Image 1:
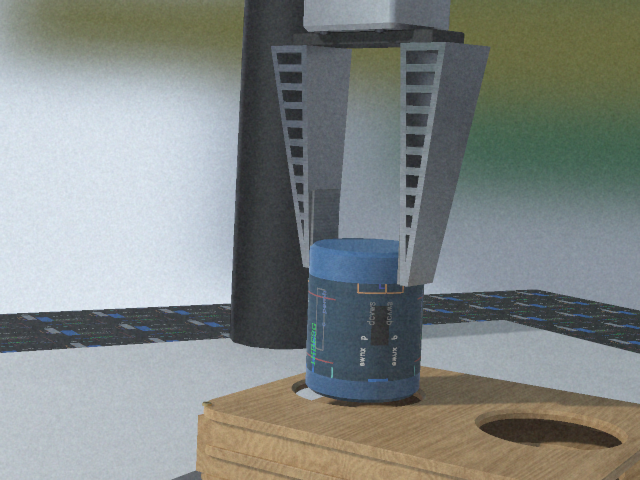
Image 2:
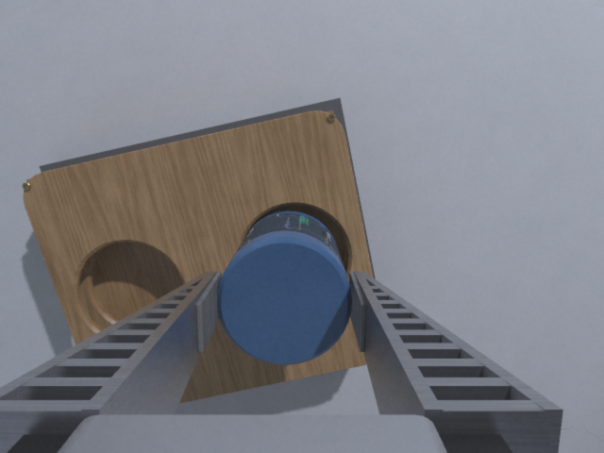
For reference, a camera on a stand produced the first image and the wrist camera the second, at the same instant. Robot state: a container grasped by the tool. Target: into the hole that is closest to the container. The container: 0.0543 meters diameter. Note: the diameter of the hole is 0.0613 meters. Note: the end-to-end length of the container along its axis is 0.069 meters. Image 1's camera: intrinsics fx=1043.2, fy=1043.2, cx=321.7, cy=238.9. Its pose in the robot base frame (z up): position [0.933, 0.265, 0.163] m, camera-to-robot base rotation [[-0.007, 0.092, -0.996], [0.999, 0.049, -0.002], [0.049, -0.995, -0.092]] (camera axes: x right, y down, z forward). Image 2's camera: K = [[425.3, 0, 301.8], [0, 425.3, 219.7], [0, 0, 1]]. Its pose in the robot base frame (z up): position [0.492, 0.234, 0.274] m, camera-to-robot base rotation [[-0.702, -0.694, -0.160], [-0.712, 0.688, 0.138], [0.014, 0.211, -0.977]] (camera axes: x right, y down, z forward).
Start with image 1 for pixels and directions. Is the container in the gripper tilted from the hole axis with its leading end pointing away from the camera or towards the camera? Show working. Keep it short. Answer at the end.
If it were straight, the container would be seen about 77° from end-on
It's seen about 75° from end-on
Its rear end leans 77 - 75 = 2° towards the camera, so its leading end points away from the camera
So: Away

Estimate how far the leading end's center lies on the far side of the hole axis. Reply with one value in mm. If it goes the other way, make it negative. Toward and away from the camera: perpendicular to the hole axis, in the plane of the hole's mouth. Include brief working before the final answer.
Image 1: leading end at [362, 387], hole at [358, 390]
Image 2: leading end at [289, 258], hole at [294, 259]
Let g be the gap along the axis, d the offset away from image 1's camera, and s the offset to the right in image 1
s ≈ 1.7 mm
In image 1 it looks 1.5 mm out along the axis: 0.97 g + 0.23 d = 1.5
In image 2 it looks -3.1 mm across the axis (right is positive): 0.68 d - 0.73 s = -3.1
Solving: g = 2.2 mm, d = -2.7 mm
So: -2.7

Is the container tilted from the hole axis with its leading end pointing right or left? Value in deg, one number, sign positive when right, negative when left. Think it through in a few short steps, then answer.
Leading end at [362, 387]
50 mm back along its center line: [366, 284]
If it were straight, that would be at [367, 283]
The difference has a component of 1.4 px left
At about 2.12 px/mm, that's 1.4 / 2.12 = 0.7 mm
Its rear end leans asin(0.7 / 50) = 1° that way, so its leading end points right
So: 1

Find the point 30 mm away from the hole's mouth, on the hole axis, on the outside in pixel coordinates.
[361, 328]

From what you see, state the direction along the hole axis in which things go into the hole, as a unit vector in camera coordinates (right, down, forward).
[-0.05, 0.99, 0.09]

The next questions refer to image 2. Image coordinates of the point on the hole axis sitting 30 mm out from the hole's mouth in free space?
[294, 277]

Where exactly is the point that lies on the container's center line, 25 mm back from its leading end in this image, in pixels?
[287, 272]

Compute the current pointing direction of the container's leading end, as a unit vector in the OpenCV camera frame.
[0.00, -0.18, 0.98]

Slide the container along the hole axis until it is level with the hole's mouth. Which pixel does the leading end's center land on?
[289, 257]

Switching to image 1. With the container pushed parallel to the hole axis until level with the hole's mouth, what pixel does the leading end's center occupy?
[361, 392]

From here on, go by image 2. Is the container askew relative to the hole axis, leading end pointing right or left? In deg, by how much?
1 degree right
